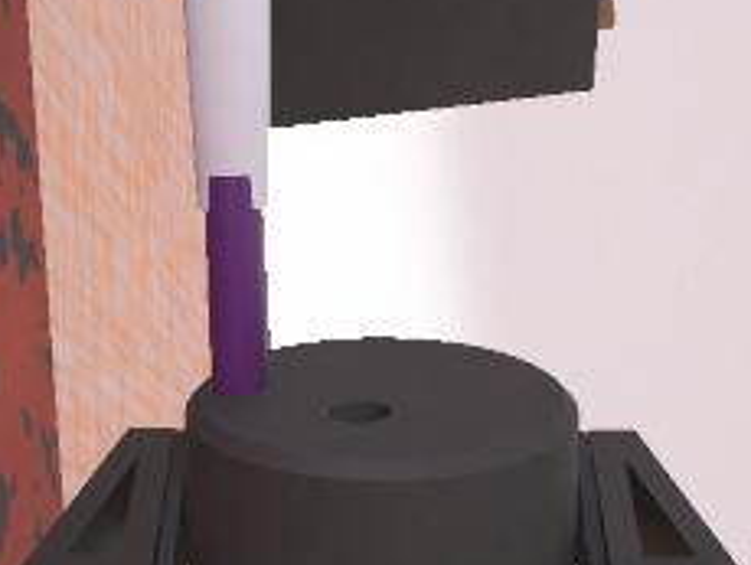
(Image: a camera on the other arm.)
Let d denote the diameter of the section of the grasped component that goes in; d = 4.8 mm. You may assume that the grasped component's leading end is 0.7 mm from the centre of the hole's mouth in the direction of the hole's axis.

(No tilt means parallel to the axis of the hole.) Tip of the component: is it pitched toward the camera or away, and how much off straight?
Toward, 3.0°

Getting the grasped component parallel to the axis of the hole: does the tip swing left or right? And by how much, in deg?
1.1° left

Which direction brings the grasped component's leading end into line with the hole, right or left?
right

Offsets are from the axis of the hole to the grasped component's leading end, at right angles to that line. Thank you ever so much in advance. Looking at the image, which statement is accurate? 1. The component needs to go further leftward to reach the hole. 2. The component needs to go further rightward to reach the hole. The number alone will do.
2

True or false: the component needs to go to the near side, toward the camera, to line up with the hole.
True

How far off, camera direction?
4.2 mm too far from the camera.

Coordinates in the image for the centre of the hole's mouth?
[358, 410]

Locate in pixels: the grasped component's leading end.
[239, 388]

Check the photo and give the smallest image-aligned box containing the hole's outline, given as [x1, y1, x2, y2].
[326, 399, 390, 421]

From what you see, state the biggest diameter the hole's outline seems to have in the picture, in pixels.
64

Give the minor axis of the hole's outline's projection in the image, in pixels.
22

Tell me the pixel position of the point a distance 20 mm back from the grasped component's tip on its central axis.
[231, 161]

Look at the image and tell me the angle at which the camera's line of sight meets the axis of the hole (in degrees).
70.0

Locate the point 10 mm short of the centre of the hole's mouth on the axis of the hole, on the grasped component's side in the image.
[358, 297]

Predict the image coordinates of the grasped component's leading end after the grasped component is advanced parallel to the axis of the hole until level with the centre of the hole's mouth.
[239, 395]
